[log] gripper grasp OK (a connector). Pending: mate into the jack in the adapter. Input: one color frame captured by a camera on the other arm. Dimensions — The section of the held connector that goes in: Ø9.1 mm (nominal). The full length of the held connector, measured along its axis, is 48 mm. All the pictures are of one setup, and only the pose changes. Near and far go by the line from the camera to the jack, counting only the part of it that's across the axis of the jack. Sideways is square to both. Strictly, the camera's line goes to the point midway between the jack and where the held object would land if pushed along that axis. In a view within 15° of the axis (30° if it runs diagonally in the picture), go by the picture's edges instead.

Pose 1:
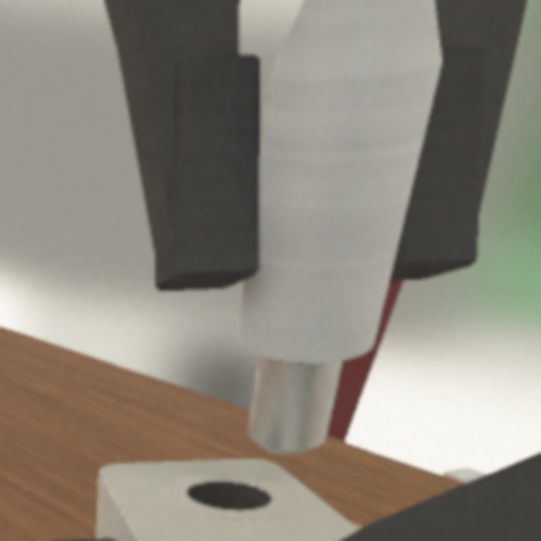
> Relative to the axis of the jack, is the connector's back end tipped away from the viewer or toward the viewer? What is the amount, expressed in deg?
11.8 deg toward
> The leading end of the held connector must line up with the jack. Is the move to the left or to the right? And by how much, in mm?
5.5 mm left
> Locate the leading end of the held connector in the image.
(284, 442)
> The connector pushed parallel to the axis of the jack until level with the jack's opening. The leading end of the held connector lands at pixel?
(279, 471)

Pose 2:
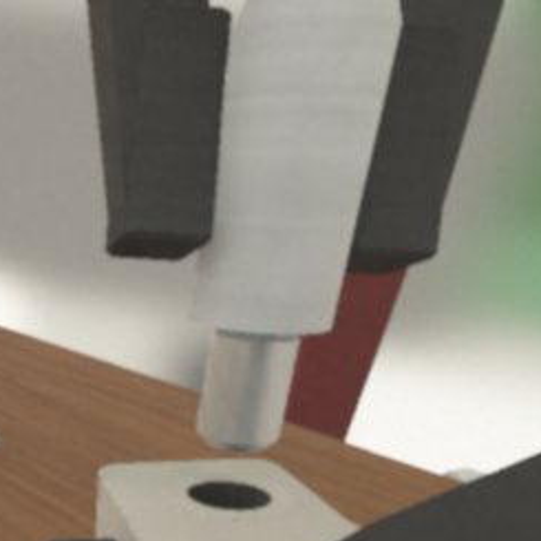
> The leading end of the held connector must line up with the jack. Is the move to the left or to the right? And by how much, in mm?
0.1 mm right
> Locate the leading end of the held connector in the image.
(234, 444)
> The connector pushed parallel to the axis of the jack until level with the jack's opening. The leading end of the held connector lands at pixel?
(228, 494)

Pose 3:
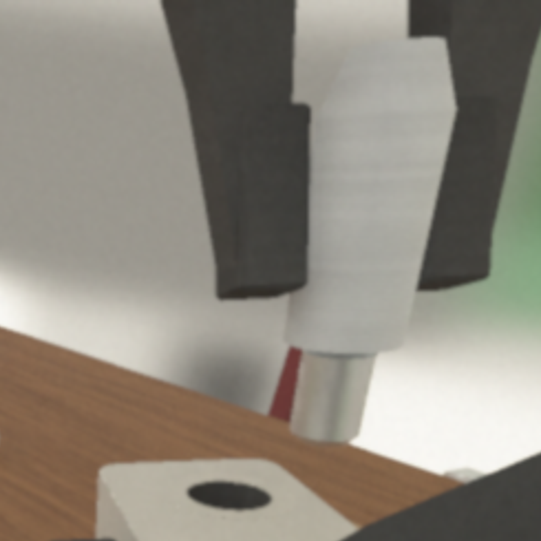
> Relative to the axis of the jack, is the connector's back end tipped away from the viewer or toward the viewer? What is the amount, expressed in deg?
1.3 deg toward
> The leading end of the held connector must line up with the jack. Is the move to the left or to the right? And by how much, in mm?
10.2 mm left
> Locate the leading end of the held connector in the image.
(322, 440)
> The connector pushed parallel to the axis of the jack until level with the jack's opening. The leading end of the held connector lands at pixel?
(322, 441)

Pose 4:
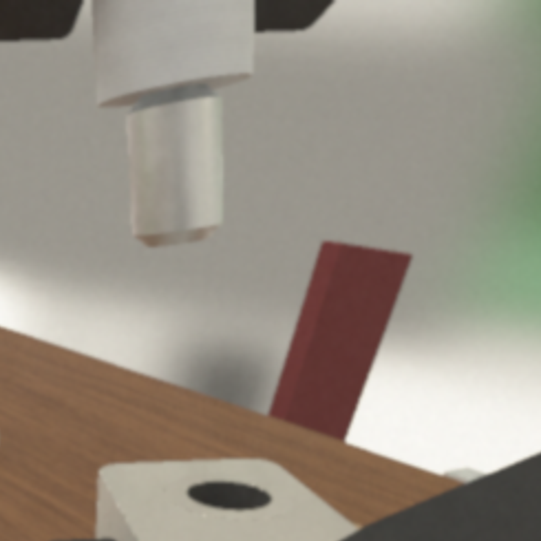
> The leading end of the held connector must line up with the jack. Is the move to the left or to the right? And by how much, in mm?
8.3 mm right
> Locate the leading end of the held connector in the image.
(177, 242)
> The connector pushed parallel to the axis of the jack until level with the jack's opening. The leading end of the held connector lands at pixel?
(156, 495)

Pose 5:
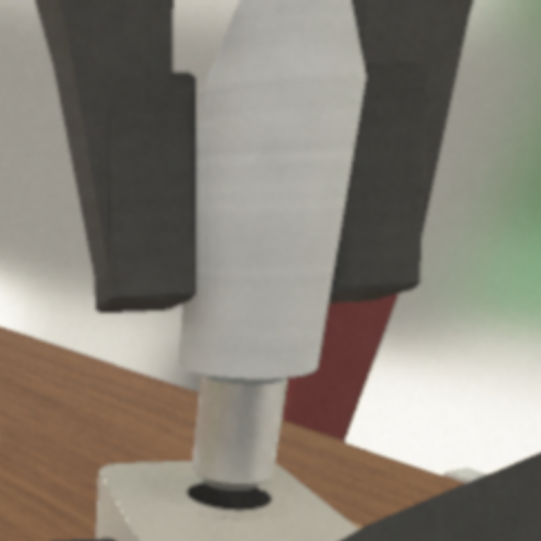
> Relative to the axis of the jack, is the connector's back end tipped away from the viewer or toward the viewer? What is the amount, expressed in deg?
0.0 deg
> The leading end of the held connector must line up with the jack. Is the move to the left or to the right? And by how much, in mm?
0.0 mm
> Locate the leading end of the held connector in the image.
(230, 480)
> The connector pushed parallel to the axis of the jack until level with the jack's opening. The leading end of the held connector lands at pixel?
(228, 495)

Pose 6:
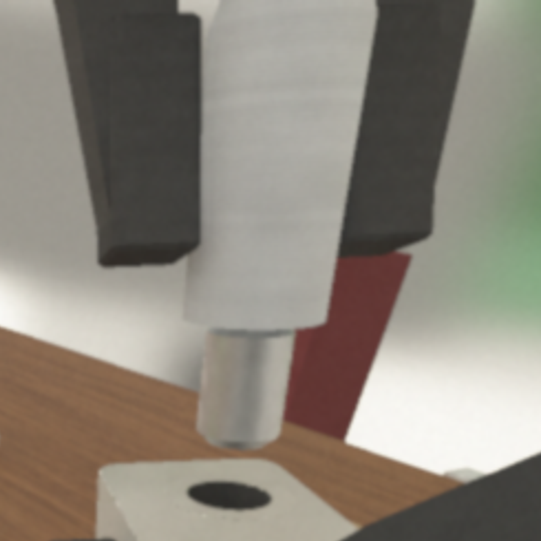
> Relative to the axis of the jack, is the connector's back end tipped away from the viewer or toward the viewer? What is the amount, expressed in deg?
0.0 deg
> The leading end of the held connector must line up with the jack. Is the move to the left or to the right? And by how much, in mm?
0.0 mm
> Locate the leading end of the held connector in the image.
(235, 441)
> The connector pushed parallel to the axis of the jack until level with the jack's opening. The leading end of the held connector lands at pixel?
(228, 495)

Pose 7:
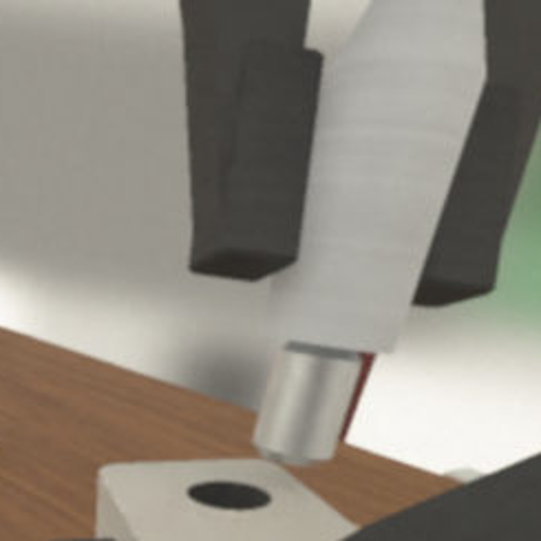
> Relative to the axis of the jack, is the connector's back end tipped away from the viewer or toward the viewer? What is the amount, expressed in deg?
7.7 deg away
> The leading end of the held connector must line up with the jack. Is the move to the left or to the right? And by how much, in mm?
6.0 mm left
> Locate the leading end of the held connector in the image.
(288, 459)
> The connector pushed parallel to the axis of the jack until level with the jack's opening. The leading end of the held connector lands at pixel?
(283, 485)

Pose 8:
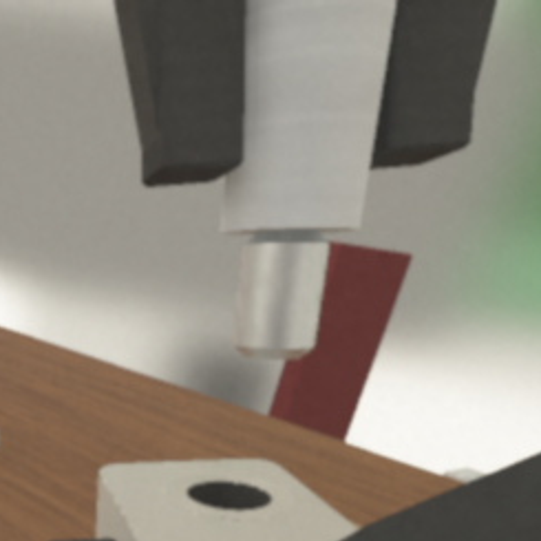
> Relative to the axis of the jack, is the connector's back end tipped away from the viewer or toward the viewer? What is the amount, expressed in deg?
6.0 deg away
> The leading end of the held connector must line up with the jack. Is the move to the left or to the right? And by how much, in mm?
2.6 mm left
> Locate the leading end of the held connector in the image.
(270, 356)
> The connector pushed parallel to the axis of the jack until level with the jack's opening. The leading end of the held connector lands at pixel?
(254, 474)
